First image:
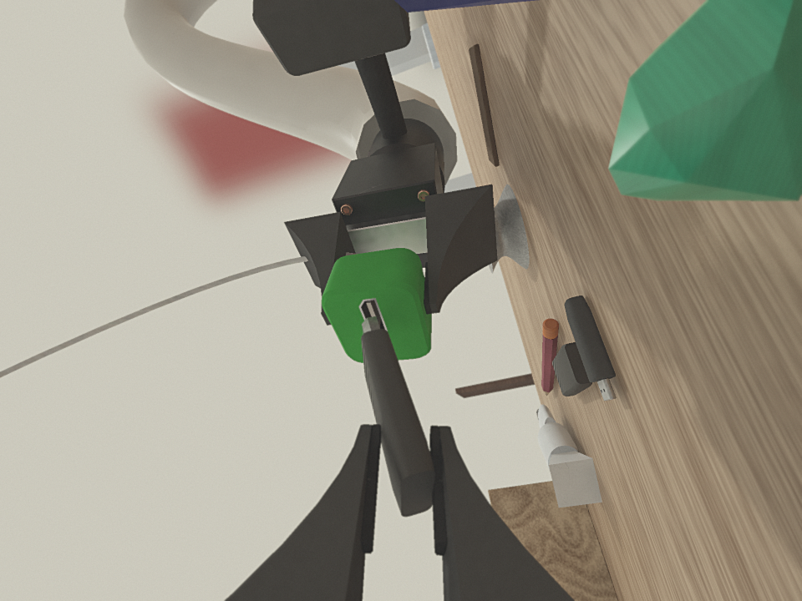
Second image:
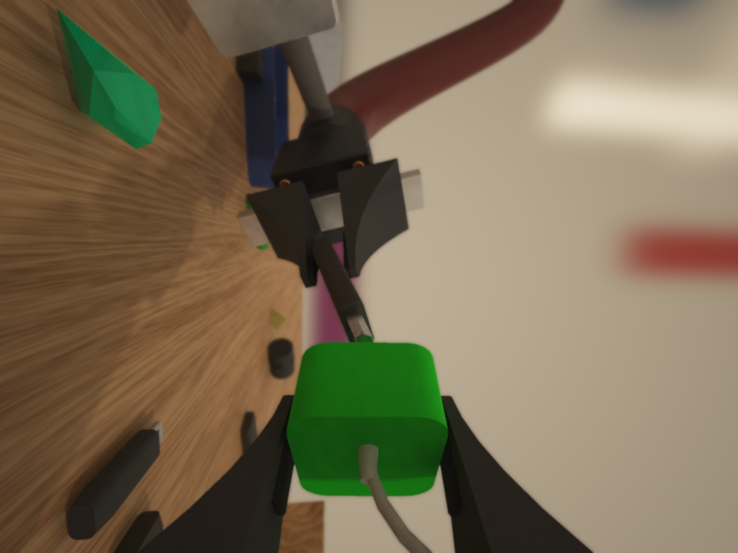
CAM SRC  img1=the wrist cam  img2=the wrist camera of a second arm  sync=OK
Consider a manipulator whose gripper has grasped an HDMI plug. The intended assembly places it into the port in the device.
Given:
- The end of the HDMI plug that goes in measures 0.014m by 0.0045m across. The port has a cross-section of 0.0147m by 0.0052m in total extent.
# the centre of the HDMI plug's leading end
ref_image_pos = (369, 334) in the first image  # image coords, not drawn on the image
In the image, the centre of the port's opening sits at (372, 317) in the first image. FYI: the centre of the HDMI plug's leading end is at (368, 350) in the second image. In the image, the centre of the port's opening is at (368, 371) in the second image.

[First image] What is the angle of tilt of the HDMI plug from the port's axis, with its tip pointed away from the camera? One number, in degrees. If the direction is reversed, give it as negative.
8.7

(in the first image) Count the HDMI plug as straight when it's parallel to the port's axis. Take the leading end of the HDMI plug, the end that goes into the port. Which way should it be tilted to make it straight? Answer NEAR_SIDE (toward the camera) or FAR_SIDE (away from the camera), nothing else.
NEAR_SIDE

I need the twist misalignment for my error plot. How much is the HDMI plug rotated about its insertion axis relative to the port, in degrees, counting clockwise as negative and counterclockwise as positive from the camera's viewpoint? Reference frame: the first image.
-13.1°

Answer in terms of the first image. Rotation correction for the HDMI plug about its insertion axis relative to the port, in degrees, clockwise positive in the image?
-13.1

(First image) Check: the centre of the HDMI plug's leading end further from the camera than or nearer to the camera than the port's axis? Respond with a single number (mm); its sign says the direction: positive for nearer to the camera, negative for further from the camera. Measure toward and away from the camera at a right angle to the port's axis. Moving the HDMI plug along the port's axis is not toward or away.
0

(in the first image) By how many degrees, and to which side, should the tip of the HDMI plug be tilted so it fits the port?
18.2° to the right

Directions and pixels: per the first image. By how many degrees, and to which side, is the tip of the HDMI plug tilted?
18.2° to the left
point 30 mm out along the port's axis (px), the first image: (357, 396)
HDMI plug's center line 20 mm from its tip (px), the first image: (384, 383)
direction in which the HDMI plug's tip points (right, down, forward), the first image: [-0.26, -0.58, 0.77]
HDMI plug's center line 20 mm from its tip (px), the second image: (347, 304)
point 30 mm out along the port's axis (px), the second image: (368, 297)
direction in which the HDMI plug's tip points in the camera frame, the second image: [0.34, 0.56, -0.75]
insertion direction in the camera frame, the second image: [0.00, 0.59, -0.81]
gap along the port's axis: 7 mm
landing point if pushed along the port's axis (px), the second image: (368, 372)
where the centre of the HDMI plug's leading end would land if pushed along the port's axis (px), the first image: (373, 317)

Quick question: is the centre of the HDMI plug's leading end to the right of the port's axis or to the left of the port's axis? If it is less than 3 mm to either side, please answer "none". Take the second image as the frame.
none
